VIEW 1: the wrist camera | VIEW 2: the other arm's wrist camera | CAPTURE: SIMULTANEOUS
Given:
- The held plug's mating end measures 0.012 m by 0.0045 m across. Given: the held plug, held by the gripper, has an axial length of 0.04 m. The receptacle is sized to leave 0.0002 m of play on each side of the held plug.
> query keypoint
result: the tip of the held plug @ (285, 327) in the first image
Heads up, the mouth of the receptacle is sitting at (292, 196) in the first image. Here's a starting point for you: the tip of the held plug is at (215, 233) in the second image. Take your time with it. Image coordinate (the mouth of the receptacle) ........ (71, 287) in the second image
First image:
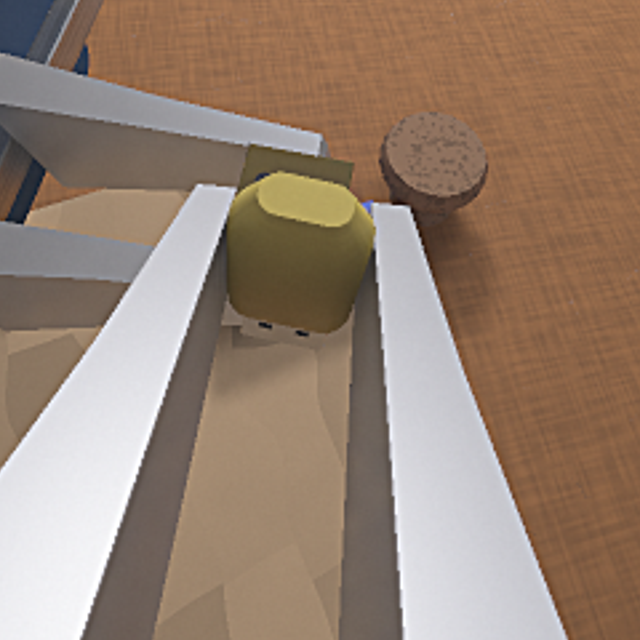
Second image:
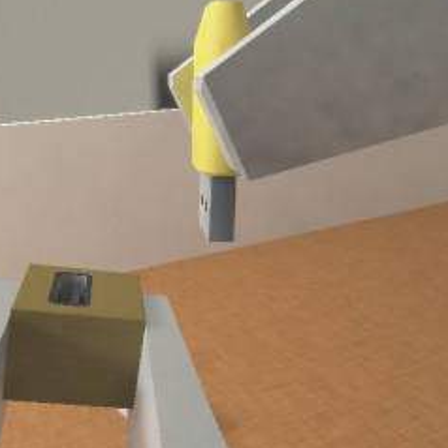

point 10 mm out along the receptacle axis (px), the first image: (294, 174)
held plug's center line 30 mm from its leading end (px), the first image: (300, 238)
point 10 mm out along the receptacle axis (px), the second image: (77, 233)
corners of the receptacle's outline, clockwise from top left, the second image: (60, 273), (87, 276), (84, 304), (53, 301)
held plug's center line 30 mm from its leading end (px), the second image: (221, 64)
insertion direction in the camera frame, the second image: [-0.14, 0.97, 0.20]
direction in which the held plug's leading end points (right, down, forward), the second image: [-0.01, 0.98, 0.20]
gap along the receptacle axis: 11.6 mm
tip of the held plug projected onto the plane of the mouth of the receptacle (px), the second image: (205, 292)
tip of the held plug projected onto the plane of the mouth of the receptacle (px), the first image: (283, 343)
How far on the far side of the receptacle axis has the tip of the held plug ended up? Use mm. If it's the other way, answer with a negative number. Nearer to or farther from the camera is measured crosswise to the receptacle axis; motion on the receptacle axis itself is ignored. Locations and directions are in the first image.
-24.8
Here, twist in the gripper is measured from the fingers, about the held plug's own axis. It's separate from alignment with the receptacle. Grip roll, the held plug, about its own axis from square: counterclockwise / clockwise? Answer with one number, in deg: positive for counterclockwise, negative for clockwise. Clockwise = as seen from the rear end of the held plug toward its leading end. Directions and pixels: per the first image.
-7
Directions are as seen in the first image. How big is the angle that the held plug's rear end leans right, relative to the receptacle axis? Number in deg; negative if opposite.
1
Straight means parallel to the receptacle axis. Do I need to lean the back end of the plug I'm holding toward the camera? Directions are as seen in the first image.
Yes.
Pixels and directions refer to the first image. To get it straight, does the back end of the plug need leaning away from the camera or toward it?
Toward the camera
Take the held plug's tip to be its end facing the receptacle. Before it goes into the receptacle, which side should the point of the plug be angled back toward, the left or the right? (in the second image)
It should be angled back toward the left.
